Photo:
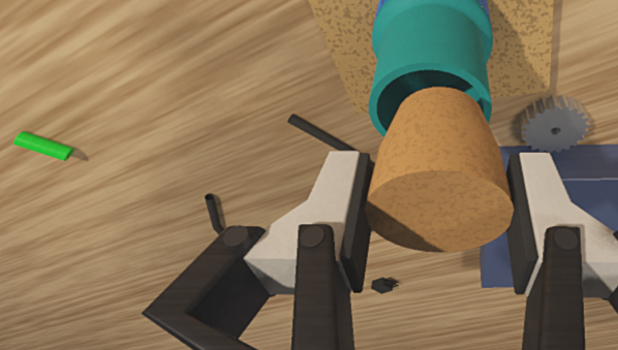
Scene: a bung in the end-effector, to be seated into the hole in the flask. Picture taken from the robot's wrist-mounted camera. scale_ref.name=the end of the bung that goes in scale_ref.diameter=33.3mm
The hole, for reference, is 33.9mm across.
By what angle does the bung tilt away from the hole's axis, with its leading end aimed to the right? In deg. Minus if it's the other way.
0

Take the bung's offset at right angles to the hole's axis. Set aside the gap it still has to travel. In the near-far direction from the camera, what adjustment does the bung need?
Move it farther from the camera.

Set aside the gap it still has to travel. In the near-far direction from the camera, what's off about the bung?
It's too near the camera.

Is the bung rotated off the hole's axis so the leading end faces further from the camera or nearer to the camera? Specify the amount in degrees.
0 degrees
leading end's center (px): (439, 120)
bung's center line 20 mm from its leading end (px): (439, 173)
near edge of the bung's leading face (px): (440, 87)

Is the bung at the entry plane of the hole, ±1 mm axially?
no
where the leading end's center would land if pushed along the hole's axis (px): (439, 105)
